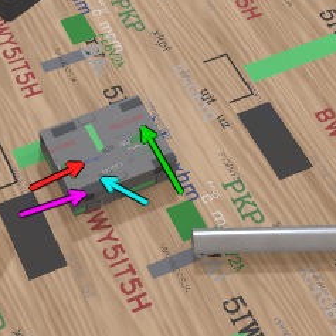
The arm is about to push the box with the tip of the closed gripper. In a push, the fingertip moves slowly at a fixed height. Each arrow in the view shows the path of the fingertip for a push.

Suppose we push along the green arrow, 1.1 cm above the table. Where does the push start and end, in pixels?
From [180, 191] to [143, 128]

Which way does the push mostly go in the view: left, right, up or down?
up

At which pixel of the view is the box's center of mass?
[107, 153]

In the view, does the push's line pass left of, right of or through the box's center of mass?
Right of it

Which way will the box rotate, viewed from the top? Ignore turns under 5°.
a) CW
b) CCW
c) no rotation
b
